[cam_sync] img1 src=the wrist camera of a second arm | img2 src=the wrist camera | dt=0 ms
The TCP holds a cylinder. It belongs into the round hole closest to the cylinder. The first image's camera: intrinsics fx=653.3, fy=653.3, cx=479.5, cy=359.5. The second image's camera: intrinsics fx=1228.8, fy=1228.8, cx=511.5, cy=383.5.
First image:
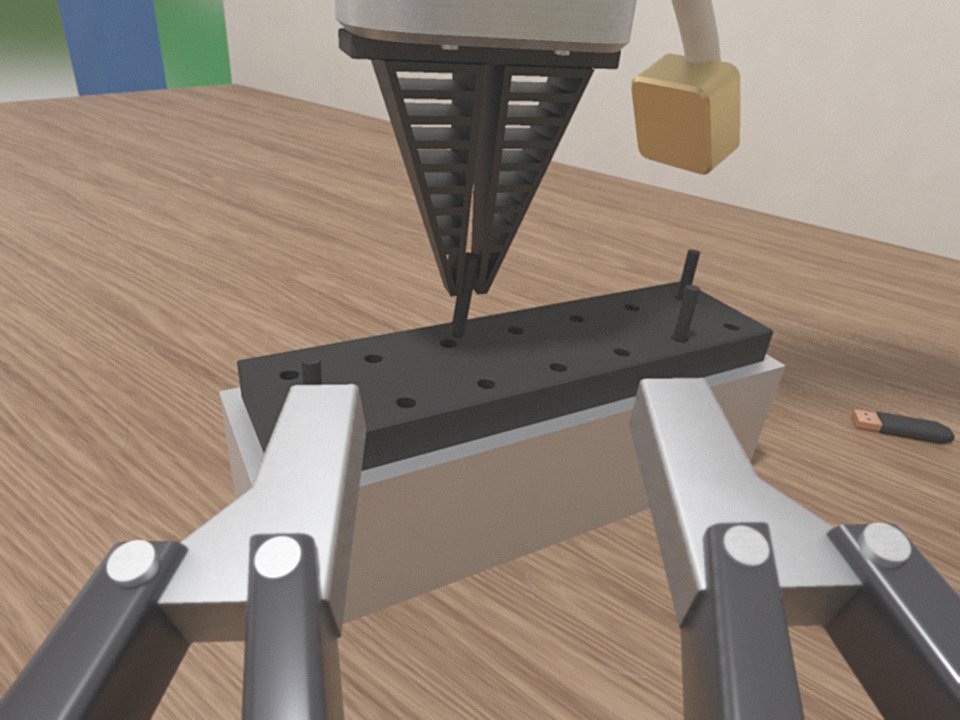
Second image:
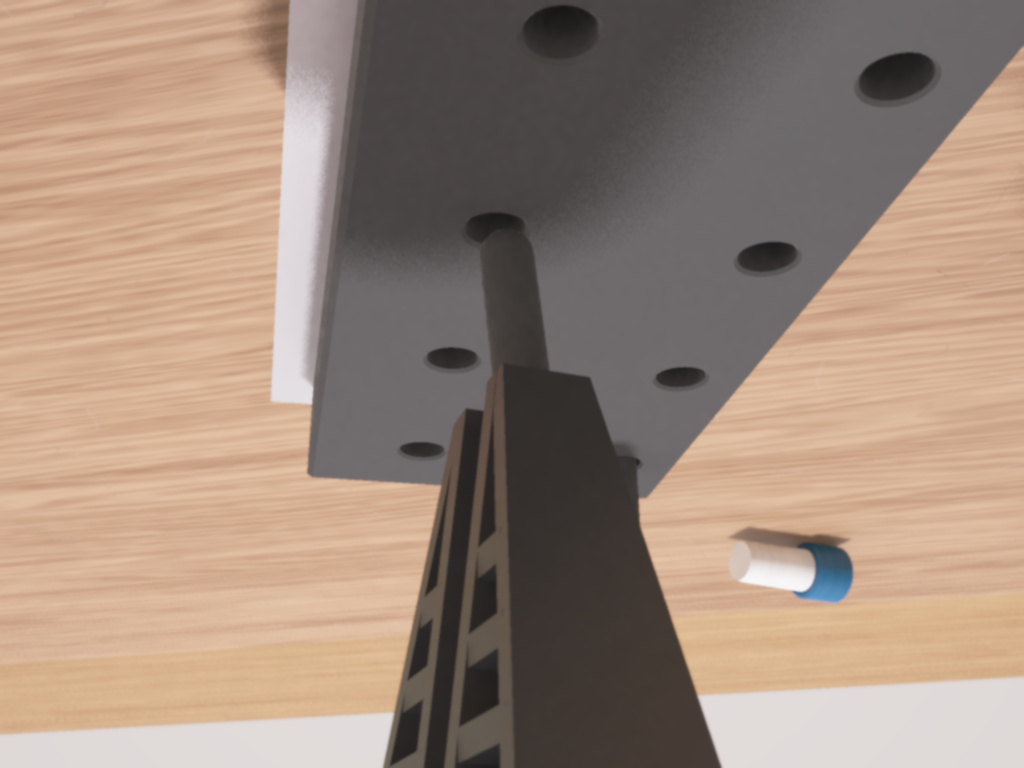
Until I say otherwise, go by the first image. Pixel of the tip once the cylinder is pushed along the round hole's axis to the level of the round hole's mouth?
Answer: [456, 342]
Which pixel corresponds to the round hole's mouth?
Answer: [448, 343]
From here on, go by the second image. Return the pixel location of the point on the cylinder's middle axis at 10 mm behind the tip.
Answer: [514, 316]
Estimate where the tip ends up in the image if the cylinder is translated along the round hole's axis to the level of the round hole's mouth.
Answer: [504, 215]
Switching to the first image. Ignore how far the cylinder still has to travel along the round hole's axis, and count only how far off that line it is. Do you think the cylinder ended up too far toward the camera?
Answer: No
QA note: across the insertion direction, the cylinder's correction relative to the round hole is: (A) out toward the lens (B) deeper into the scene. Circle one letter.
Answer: A
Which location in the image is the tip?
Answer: [456, 336]
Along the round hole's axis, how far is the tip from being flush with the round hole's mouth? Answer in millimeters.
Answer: 2 mm
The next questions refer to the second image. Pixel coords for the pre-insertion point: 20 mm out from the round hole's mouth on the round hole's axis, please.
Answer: [495, 401]
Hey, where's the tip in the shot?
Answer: [504, 234]
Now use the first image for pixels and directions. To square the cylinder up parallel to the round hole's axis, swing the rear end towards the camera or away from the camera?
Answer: Away
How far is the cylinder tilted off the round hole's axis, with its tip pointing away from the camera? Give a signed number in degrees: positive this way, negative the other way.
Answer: 2
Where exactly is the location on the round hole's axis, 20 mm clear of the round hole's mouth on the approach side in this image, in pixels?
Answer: [451, 296]
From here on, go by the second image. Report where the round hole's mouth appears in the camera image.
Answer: [495, 232]
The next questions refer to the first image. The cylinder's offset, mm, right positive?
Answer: 3 mm
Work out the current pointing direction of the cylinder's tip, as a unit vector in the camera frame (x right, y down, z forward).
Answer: [-0.17, 0.83, 0.54]
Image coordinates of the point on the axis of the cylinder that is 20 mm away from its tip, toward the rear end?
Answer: [464, 291]
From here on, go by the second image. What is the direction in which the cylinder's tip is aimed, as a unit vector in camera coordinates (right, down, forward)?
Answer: [-0.10, -0.87, 0.48]
